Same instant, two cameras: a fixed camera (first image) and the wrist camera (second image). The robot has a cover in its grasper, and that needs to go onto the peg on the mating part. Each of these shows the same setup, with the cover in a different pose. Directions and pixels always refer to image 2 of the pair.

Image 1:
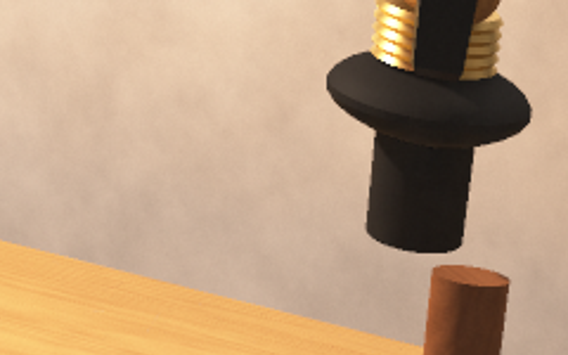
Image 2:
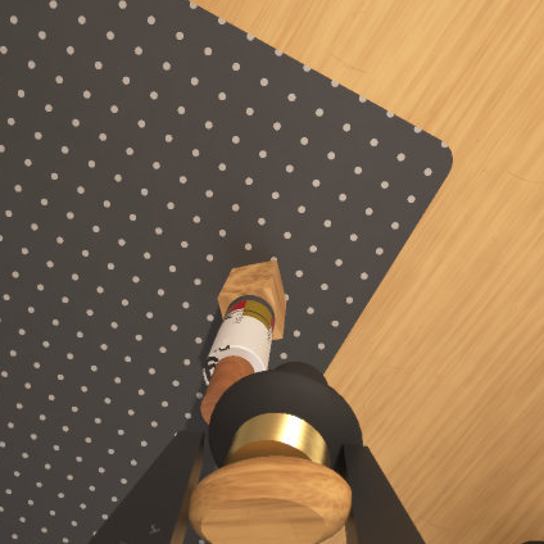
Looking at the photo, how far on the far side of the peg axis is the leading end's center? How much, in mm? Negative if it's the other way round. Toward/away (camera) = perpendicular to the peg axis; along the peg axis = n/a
-11.0

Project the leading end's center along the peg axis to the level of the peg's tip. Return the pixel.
(297, 388)

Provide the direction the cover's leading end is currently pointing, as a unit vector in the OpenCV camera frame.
[0.19, -0.26, 0.95]

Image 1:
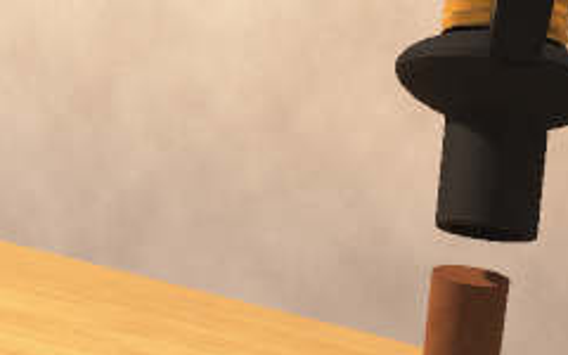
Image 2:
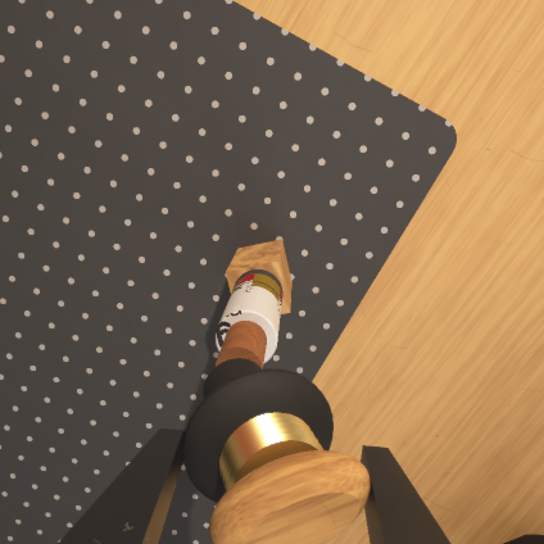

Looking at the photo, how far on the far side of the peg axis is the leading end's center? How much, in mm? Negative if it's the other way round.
1.8

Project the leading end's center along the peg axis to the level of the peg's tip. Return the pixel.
(238, 374)

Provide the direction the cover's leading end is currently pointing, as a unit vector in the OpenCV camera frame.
[-0.28, -0.29, 0.92]

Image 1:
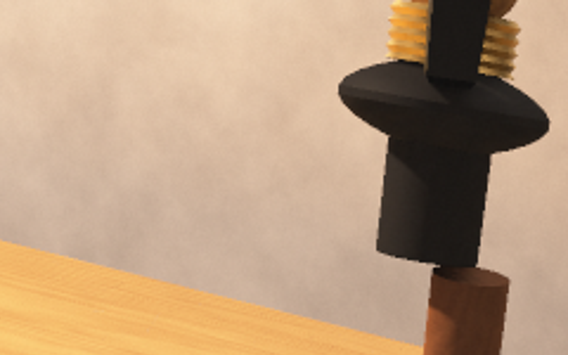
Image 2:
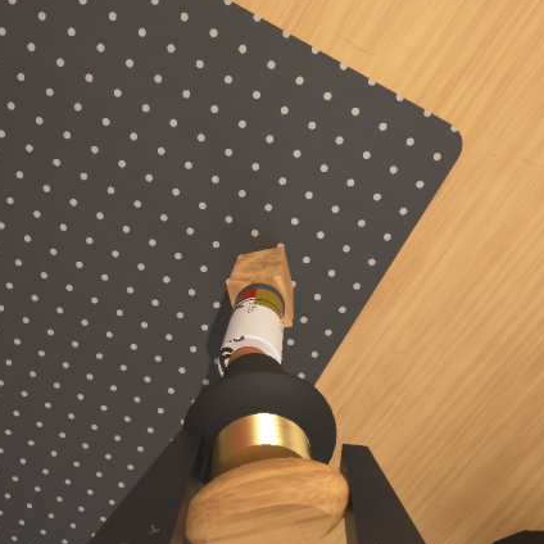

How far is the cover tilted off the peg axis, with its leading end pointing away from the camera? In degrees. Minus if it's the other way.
-1

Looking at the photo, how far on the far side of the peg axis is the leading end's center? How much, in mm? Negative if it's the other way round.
-8.4

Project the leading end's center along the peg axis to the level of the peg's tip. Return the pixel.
(254, 378)

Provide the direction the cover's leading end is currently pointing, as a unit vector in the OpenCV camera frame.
[-0.06, -0.34, 0.94]
